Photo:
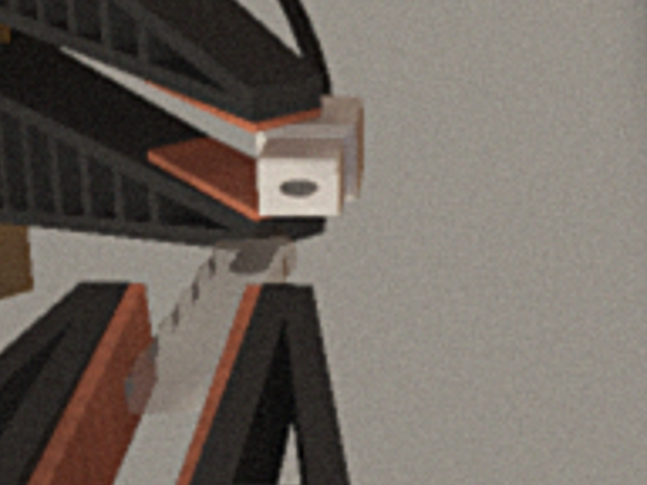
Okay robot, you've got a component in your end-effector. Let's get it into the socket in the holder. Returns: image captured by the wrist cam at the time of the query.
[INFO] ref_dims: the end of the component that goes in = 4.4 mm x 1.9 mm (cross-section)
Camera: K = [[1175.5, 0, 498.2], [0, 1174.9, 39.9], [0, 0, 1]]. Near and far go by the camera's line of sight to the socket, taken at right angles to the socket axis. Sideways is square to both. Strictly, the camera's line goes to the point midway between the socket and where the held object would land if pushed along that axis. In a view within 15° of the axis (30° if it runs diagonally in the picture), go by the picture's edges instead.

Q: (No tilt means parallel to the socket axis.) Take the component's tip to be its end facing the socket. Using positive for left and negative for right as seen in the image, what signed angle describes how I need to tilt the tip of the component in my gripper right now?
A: 4°

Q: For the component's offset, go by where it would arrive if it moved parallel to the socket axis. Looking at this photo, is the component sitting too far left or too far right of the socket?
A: It's sitting too far left.

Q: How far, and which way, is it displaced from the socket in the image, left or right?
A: 1.7 mm left

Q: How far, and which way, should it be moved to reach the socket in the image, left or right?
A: 1.7 mm right

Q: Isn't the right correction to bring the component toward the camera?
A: Yes

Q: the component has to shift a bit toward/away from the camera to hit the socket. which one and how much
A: toward, 1.3 mm

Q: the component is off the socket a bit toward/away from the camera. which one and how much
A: away, 1.3 mm

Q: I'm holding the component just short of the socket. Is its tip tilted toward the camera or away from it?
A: Away from the camera.

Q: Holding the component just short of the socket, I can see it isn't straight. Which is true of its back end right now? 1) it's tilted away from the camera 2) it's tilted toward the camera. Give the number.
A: 2

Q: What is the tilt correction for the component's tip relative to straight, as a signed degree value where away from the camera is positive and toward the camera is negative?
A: -2°
